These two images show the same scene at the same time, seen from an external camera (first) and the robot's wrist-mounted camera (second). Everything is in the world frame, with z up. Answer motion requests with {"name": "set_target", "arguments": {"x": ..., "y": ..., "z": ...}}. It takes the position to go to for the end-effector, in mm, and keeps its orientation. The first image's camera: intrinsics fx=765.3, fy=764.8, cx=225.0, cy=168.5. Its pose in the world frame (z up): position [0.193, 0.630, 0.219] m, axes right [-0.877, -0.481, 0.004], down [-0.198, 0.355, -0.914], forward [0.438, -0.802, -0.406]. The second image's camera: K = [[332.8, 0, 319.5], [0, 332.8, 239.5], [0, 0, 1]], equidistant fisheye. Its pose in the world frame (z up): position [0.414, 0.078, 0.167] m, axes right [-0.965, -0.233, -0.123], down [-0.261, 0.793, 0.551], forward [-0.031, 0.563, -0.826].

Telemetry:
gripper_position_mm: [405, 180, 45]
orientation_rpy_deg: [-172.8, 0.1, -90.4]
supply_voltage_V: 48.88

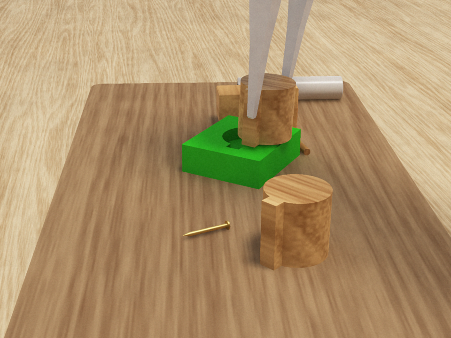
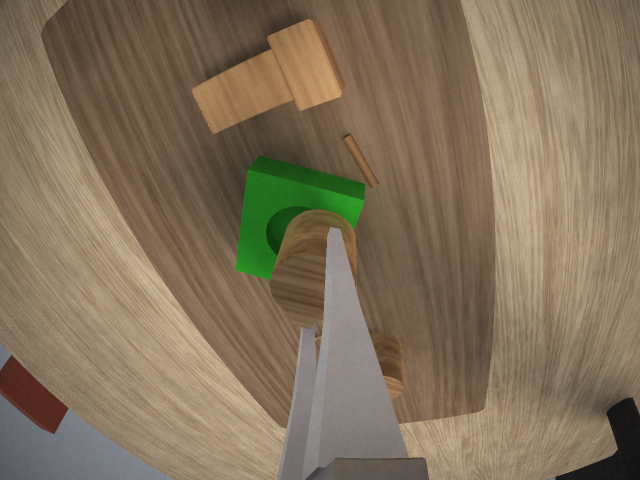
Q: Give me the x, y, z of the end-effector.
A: [405, 180, 45]
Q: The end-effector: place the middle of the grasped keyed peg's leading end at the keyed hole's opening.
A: {"name": "set_target", "arguments": {"x": 416, "y": 183, "z": 43}}
